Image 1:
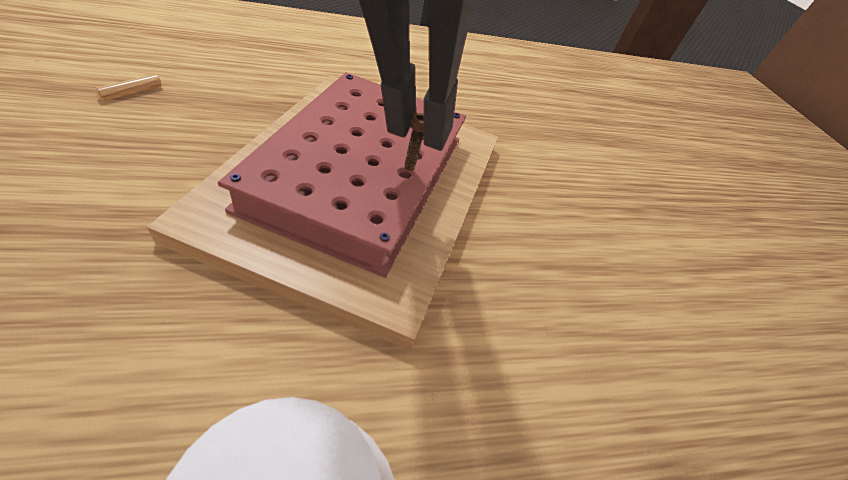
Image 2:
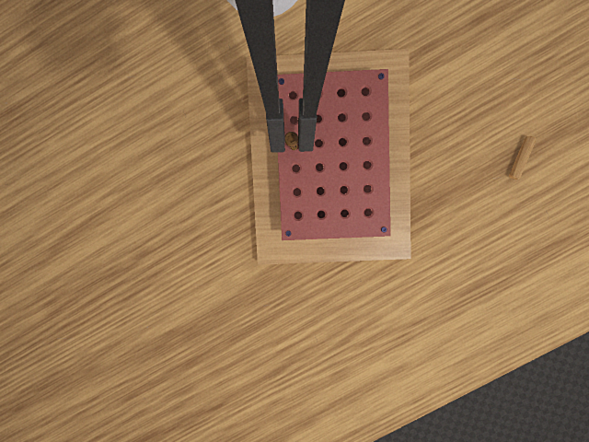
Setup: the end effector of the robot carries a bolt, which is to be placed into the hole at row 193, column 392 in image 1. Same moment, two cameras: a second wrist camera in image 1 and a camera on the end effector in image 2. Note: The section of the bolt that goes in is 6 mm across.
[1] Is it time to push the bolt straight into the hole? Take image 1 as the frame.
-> No. Swing the bolt's rear end 2° left, pivoting on its tip. Shift the bolt 6 mm left and 20 mm toward the camera. Then push it straight in.

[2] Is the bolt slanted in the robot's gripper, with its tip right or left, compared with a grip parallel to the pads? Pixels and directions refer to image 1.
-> left
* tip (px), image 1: (409, 167)
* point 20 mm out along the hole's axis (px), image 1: (397, 161)
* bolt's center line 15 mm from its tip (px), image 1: (415, 144)
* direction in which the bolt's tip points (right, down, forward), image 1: [-0.22, 0.63, 0.74]
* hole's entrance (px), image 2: (293, 119)
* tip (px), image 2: (293, 146)
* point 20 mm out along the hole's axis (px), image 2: (293, 111)
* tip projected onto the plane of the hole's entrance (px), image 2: (293, 147)
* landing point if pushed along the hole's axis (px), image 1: (408, 170)
